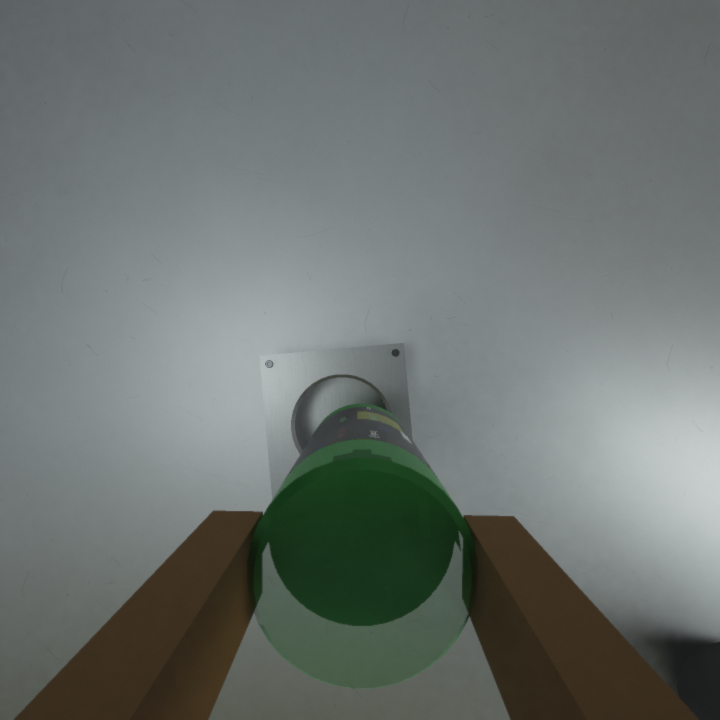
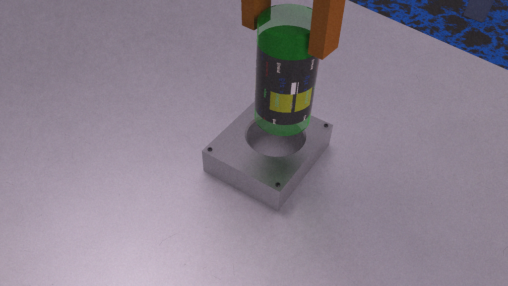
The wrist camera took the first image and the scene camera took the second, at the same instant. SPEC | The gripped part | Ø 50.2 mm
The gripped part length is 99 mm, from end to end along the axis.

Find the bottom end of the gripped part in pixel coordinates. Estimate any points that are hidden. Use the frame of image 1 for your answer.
(360, 453)
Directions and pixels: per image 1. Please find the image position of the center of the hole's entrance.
(342, 425)
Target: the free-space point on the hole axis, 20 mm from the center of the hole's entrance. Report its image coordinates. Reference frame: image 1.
(340, 432)
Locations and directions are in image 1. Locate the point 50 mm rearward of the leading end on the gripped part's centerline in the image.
(361, 491)
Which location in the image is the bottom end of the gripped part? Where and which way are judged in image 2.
(281, 118)
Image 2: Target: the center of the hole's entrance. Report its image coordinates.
(275, 134)
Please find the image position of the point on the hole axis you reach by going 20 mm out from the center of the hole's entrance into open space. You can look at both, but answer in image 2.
(276, 119)
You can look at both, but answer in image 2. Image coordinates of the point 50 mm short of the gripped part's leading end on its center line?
(286, 72)
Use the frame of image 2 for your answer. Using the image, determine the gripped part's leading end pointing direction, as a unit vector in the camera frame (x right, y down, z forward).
[-0.02, 0.71, 0.71]
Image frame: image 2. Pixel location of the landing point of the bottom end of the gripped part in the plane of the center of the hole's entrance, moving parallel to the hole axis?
(279, 143)
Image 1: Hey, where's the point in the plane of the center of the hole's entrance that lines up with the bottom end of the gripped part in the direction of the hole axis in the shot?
(360, 438)
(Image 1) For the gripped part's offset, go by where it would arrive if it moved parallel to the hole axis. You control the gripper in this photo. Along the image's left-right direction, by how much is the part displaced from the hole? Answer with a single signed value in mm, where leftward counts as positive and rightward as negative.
-10.8 mm
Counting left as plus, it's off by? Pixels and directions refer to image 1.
-10.8 mm
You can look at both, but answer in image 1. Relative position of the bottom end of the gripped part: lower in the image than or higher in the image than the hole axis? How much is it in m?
Lower, 0.0079 m
